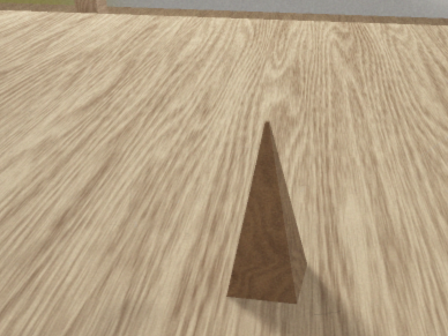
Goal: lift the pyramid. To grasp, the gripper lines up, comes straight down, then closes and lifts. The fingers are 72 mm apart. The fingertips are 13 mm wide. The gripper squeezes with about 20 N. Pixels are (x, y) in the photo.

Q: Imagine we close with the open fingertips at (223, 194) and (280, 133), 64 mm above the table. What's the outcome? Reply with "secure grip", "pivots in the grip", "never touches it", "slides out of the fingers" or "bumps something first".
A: secure grip
